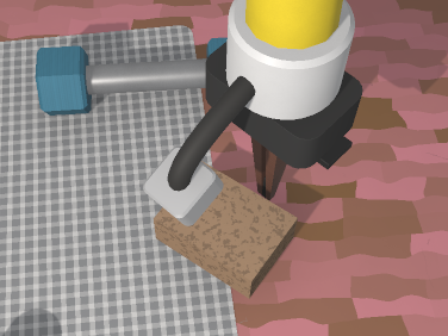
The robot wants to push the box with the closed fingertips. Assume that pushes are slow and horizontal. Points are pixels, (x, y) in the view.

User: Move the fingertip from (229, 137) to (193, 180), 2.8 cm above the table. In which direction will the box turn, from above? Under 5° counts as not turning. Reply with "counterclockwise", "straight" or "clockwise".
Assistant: counterclockwise
